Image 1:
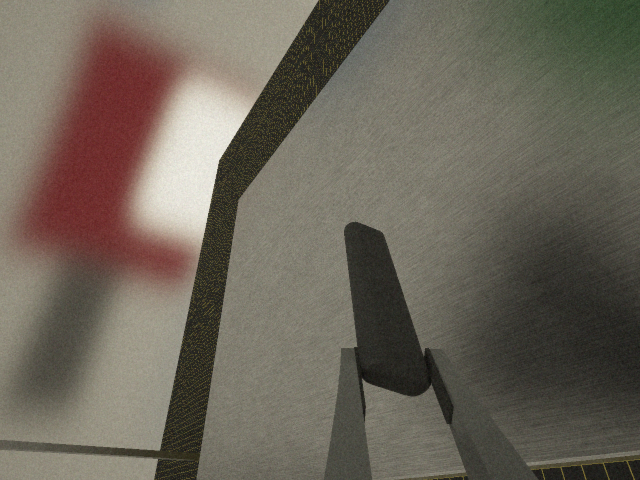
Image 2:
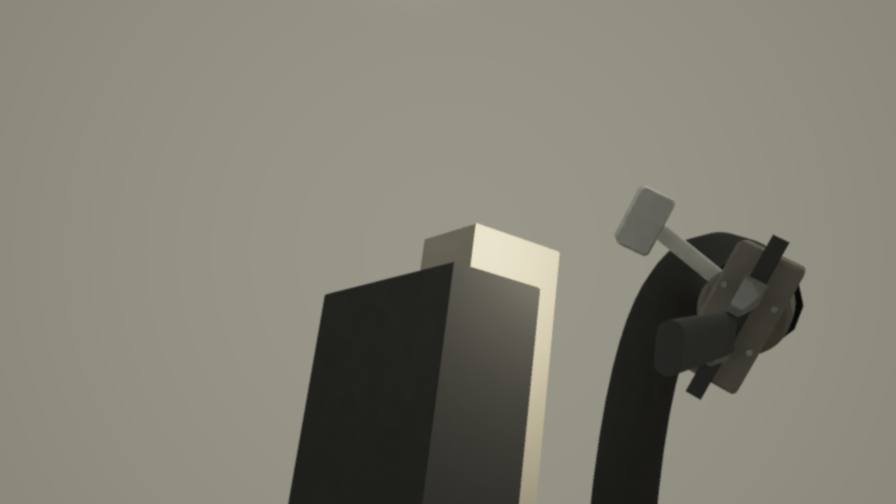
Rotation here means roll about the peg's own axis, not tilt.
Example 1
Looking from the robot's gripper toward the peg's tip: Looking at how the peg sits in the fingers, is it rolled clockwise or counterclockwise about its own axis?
clockwise
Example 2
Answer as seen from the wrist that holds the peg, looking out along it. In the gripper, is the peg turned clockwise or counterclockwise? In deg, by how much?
22.5° clockwise
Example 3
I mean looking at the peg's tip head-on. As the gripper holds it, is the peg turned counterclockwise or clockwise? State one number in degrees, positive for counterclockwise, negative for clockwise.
22.5
